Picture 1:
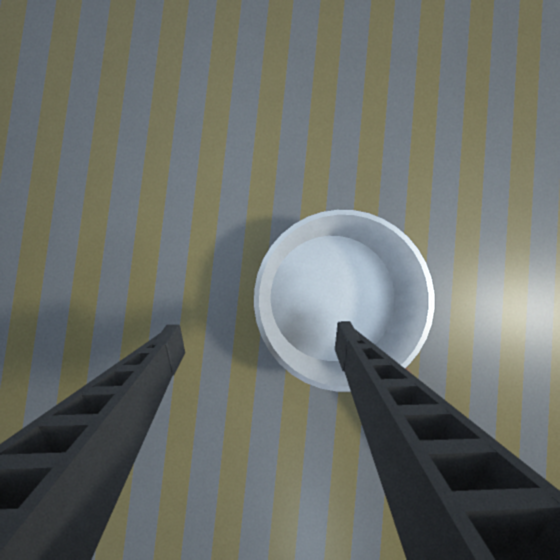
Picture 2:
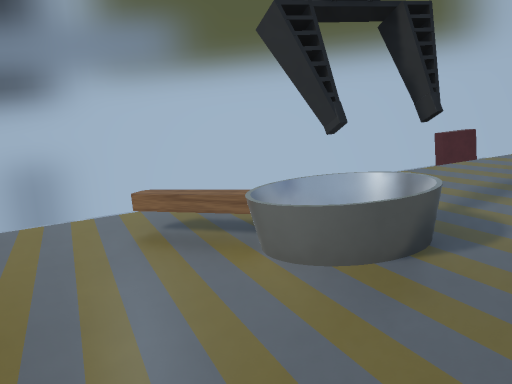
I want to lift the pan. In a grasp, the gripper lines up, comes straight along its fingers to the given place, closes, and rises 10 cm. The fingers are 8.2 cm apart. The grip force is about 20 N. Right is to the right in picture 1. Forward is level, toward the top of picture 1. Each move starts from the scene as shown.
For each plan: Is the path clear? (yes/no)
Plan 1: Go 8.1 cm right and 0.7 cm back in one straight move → yes
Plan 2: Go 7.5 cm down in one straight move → no
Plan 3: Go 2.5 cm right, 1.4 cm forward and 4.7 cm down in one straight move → yes
